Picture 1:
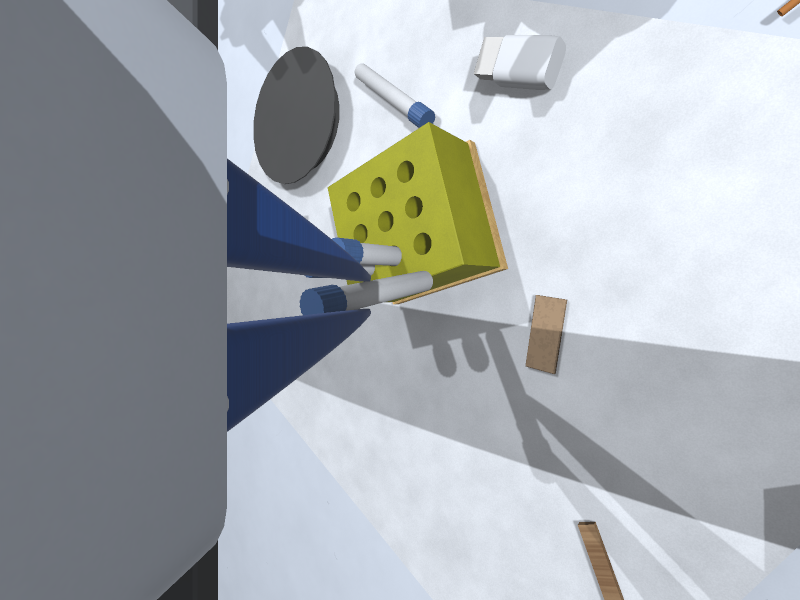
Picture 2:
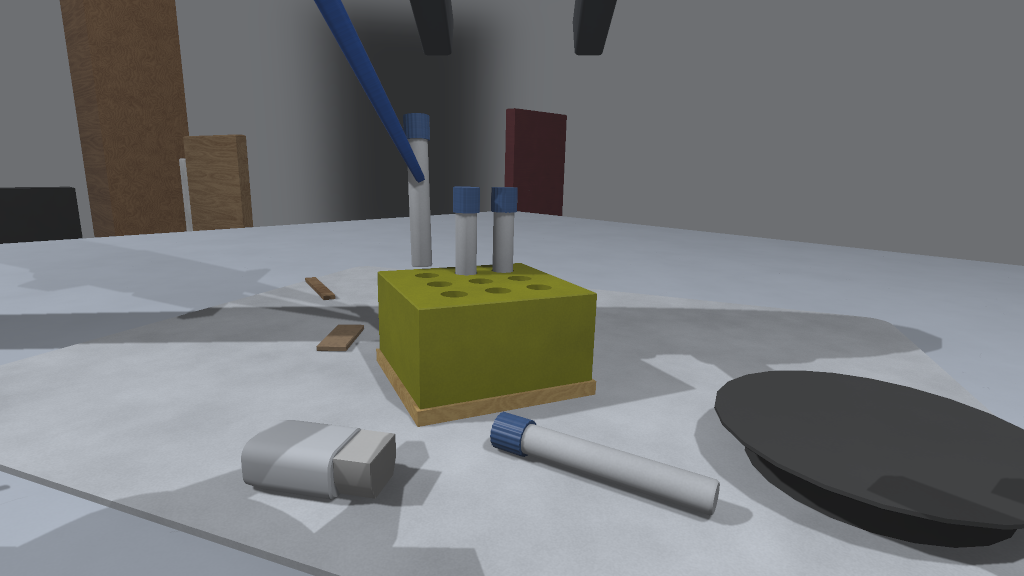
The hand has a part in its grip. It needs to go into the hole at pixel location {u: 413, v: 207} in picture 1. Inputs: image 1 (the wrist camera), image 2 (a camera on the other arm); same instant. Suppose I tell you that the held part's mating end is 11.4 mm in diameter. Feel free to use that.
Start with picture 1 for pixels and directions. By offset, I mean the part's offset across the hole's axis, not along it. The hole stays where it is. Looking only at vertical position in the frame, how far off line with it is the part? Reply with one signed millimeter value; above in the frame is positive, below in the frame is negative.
-39.6 mm
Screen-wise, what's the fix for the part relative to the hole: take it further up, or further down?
Take it further up on the screen.
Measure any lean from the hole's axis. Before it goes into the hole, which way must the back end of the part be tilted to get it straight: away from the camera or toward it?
The back end must be tilted 3° away from the camera.
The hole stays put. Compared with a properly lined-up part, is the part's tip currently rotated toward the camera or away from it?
The tip is rotated 3° away from the camera.
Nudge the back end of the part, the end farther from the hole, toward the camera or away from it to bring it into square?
Away from it
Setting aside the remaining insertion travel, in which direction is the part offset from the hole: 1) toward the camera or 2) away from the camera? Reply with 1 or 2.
1
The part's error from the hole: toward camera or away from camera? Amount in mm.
Toward camera, 14.9 mm.
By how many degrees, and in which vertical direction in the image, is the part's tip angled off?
7° up
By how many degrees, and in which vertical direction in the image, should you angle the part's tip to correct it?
7° down
